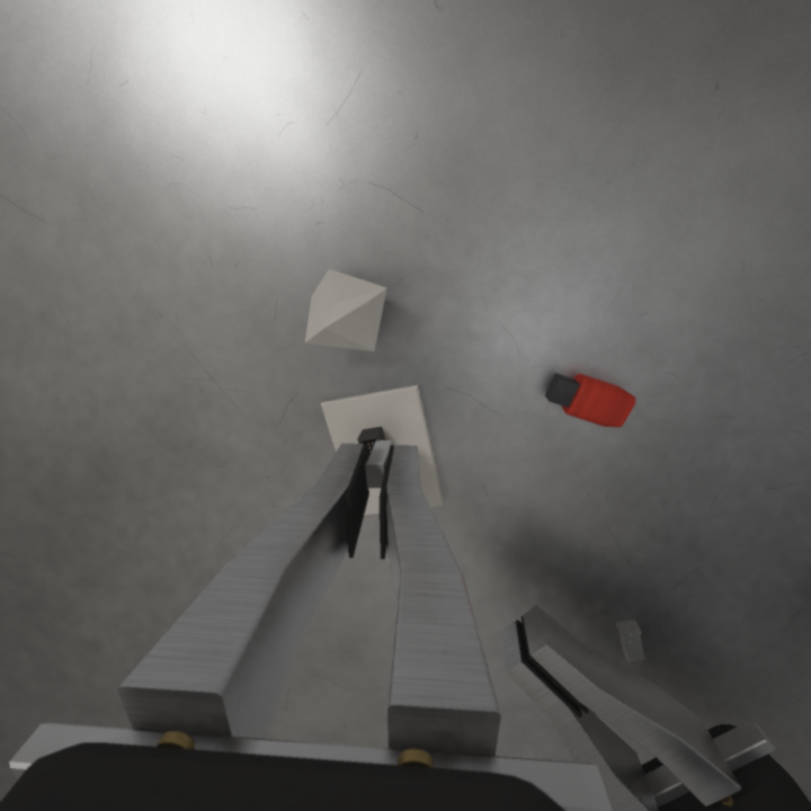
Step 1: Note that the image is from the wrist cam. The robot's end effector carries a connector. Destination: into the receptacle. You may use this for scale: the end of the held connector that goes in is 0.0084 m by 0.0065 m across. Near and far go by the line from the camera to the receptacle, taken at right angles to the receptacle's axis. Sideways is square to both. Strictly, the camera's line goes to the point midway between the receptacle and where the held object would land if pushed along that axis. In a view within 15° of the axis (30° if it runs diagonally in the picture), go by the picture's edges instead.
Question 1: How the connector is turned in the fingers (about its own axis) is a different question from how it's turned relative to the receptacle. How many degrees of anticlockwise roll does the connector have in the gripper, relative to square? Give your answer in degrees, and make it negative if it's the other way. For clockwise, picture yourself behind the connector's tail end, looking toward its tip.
5

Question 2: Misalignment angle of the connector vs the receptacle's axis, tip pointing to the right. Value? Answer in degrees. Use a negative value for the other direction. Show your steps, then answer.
Tip at [384, 449]
20 mm back along its center line: [376, 473]
If it were straight, that would be at [376, 473]
The difference has a component of 0.0 px to the left
At about 2.68 px/mm, that's 0.0 / 2.68 = 0.0 mm
Its tail end leans asin(0.0 / 20) = 0° that way
So: 0

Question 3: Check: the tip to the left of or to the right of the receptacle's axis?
Right

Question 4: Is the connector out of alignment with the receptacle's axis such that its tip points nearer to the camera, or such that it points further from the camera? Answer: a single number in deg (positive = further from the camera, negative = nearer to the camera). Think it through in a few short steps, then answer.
If it were straight, the connector would be seen about 29° from end-on
It's seen about 29° from end-on
Its tail end leans 29 - 29 = 0°
So: 0

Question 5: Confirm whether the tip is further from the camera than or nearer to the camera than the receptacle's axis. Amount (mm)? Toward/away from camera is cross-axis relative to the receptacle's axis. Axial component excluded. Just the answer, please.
6.6 mm nearer

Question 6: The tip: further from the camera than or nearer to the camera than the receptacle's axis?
Nearer

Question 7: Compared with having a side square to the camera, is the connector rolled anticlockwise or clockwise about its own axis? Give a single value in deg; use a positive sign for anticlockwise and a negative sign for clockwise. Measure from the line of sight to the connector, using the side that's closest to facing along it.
23
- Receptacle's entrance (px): [370, 448]
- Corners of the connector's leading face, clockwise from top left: [376, 440], [391, 440], [393, 458], [378, 458]
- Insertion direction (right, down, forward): [0.11, -0.35, 0.93]
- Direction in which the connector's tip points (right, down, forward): [0.11, -0.35, 0.93]
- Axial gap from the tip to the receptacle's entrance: 7.7 mm
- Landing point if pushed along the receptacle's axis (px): [387, 441]
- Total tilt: 0°
